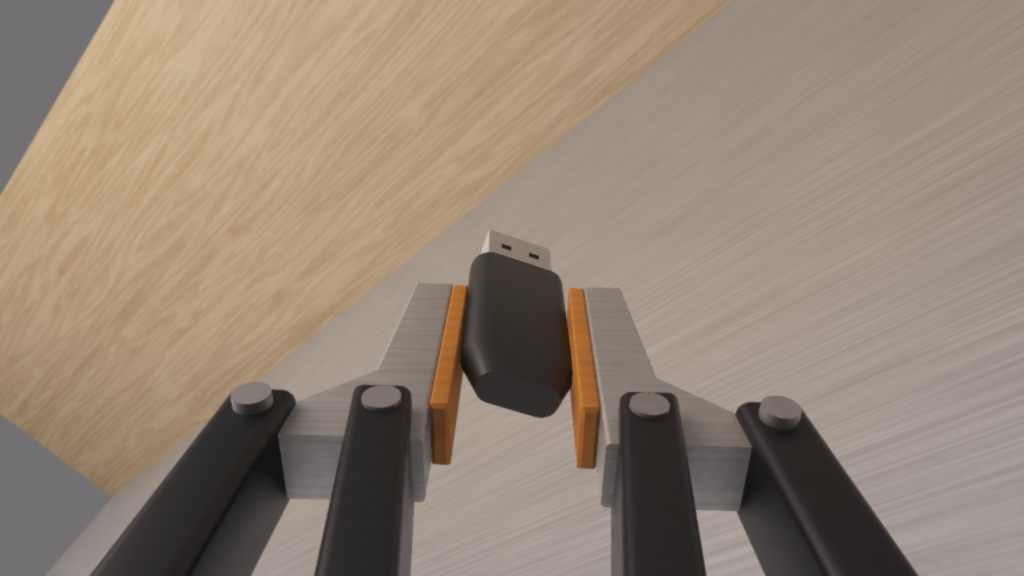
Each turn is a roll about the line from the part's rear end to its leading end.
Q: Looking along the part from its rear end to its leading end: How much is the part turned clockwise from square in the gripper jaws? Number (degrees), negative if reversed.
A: 19
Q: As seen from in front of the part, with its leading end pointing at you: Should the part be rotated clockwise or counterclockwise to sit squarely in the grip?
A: Clockwise
